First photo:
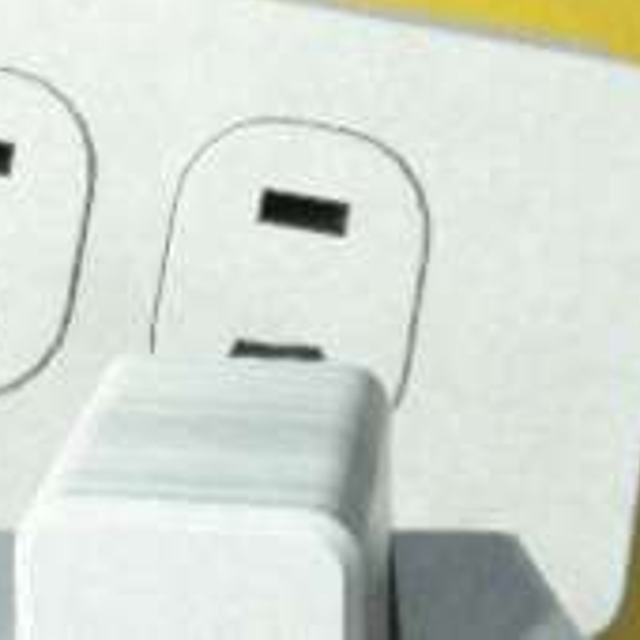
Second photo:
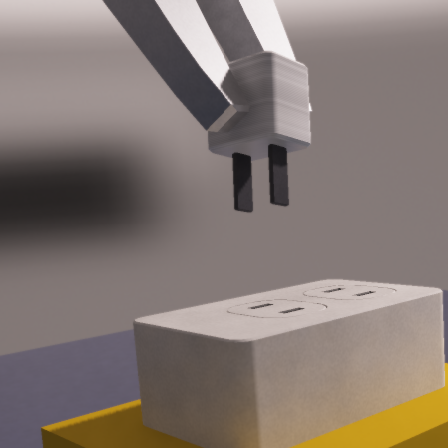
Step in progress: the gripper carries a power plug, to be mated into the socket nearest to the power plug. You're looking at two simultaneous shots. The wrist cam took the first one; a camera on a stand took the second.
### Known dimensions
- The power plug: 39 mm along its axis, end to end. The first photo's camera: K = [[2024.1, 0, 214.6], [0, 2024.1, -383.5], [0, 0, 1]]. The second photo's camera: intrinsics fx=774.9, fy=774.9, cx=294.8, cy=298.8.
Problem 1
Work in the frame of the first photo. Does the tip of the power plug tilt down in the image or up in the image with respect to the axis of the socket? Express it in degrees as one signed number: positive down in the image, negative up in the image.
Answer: -7

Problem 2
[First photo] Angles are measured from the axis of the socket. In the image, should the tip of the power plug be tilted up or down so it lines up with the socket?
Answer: down

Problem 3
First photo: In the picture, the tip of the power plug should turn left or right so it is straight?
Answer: left

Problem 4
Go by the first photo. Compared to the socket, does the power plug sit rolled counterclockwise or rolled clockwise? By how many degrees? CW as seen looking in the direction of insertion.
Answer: 10° counterclockwise

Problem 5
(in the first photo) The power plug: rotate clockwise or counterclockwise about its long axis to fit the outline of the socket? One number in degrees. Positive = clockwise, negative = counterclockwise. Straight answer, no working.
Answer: 10

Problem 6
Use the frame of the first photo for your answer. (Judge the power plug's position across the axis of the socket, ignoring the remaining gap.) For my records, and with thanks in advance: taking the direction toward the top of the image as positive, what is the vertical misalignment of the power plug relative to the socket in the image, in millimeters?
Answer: -4.9 mm

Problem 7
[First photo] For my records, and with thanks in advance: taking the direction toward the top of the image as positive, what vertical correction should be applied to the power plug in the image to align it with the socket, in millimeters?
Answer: +4.9 mm
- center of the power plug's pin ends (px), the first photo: (279, 441)
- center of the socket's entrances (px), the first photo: (291, 288)
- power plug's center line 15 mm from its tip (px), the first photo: (249, 536)
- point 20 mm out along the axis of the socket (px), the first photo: (309, 345)
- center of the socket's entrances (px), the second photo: (276, 308)
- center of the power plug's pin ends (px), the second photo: (261, 207)
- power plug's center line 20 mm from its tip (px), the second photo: (258, 135)
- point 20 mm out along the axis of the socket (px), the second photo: (271, 235)
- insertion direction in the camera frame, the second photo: [0.06, 0.98, 0.17]
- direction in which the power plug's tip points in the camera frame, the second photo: [0.04, 1.00, -0.05]
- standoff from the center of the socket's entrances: 27.3 mm
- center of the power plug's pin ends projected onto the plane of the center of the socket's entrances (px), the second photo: (268, 305)
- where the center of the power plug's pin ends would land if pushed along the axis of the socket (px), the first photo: (259, 347)

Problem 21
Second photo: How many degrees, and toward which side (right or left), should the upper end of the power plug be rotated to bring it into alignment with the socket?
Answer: 2° to the left

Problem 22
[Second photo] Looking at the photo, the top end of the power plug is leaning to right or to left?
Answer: right
